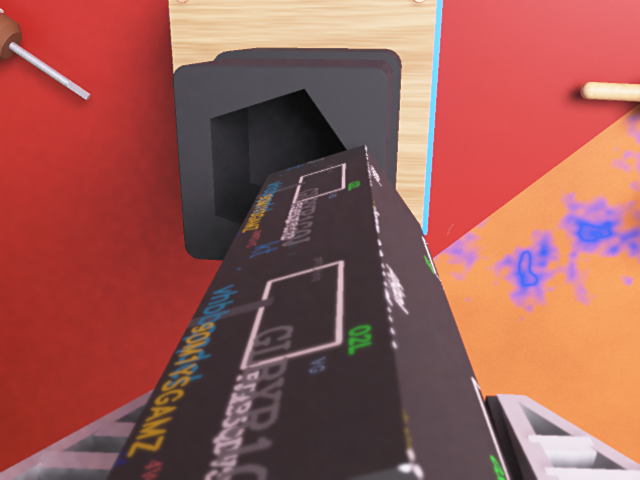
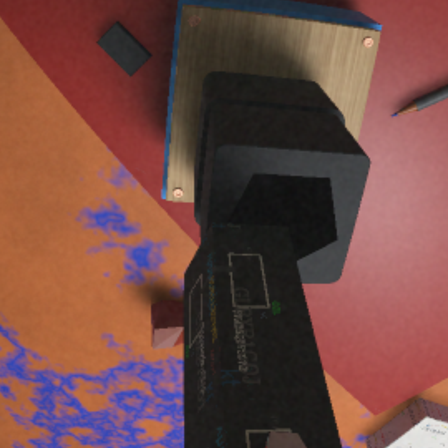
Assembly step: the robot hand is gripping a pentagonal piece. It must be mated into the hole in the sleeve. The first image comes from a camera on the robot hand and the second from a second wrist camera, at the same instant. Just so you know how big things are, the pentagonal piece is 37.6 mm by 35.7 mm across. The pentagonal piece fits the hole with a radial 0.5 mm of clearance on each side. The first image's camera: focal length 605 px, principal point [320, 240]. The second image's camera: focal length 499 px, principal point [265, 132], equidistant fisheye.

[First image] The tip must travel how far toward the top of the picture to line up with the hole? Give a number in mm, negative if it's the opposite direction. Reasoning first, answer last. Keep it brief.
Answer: Tip at [336, 222], hole at [278, 170]
Gap along the axis ≈ 3.2 mm
Pushed straight in, it lands at [338, 218]
Its miss has a component of 46.0 px toward the bottom of the picture
Scale that way ≈ 4.01 px/mm
Offset = 46.0 / 4.01 = 11.5 mm
So: 11.5

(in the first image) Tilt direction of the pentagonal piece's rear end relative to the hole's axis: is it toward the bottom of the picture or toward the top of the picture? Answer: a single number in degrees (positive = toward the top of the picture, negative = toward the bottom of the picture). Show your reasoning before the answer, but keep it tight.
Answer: Tip at [336, 222]
50 mm back along its center line: [331, 318]
If it were straight, that would be at [301, 315]
The difference has a component of 1.6 px toward the bottom of the picture
At about 5.62 px/mm, that's 1.6 / 5.62 = 0.3 mm
Its rear end leans asin(0.3 / 50) = 0° that way
So: 0

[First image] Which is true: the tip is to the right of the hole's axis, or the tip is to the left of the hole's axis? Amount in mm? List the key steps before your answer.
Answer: Tip at [336, 222], hole at [278, 170]
Gap along the axis ≈ 3.2 mm
Pushed straight in, it lands at [338, 218]
Its miss has a component of 59.3 px right
Scale that way ≈ 4.09 px/mm
Offset = 59.3 / 4.09 = 14.5 mm
So: right, 14.5 mm
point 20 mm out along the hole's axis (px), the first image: [259, 191]
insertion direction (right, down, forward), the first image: [0.14, -0.32, 0.94]
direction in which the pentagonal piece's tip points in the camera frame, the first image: [0.04, -0.33, 0.94]
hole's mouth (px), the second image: [284, 221]
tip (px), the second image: [243, 263]
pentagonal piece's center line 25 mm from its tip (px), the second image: [251, 321]
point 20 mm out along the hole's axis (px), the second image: [295, 259]
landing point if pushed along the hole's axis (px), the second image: [242, 257]

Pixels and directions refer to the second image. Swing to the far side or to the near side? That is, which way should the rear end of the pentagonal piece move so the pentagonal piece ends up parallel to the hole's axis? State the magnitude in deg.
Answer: near side, 5 degrees

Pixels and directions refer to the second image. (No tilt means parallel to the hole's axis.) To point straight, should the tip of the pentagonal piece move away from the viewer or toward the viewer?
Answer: away

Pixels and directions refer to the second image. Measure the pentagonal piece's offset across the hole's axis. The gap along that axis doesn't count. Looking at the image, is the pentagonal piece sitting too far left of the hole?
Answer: Yes
